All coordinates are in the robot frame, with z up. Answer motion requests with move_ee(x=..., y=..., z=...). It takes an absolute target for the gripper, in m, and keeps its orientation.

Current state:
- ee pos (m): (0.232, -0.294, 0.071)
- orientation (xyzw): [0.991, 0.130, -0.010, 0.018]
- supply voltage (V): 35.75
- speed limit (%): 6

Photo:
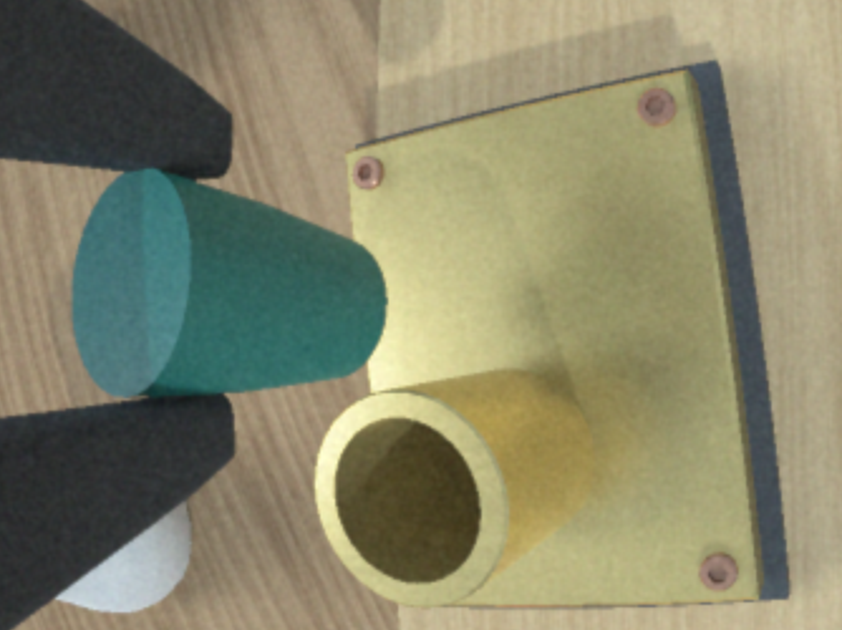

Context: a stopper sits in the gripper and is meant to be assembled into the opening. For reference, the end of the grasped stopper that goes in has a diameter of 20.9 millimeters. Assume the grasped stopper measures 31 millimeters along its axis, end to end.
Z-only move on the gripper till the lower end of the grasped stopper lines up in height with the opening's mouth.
move_ee(x=0.232, y=-0.294, z=0.068)

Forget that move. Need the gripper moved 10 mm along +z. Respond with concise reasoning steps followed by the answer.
Now at (0.232, -0.294, 0.071)
Move by (0.000, 0.000, 0.010)
x: 0.232 + 0.000 = 0.232
y: -0.294 + 0.000 = -0.294
z: 0.071 + 0.010 = 0.081
Answer: move_ee(x=0.232, y=-0.294, z=0.081)
